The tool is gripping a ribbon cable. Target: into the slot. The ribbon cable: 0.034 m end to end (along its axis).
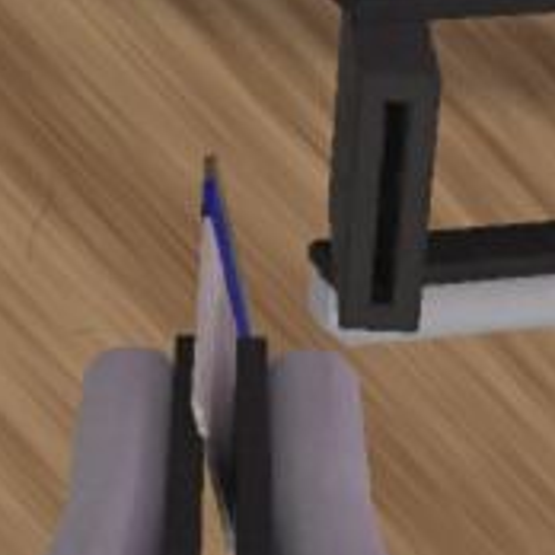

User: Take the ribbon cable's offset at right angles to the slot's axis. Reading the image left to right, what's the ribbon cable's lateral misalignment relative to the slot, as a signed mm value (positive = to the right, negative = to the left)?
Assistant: -11 mm

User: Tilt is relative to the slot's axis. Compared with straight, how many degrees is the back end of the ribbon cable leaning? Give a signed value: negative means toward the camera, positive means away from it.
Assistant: +2°

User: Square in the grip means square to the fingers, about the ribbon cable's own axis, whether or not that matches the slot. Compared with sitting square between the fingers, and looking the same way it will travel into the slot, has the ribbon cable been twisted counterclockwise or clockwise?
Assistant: counterclockwise

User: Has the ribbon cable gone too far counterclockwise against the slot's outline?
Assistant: Yes

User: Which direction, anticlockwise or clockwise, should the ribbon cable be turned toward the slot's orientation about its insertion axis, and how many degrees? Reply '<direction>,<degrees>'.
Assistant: clockwise,15
